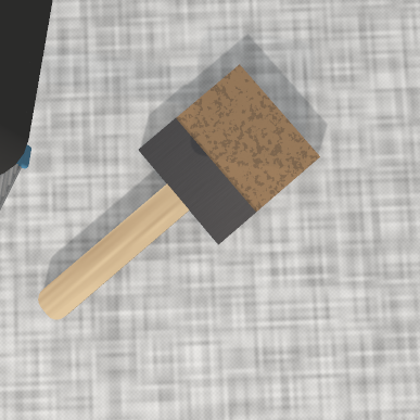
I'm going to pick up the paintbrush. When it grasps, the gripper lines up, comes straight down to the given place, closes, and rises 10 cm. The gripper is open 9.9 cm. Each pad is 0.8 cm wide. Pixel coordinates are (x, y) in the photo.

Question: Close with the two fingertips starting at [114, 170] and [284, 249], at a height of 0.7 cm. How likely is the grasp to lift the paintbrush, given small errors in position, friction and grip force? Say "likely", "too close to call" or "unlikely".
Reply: likely
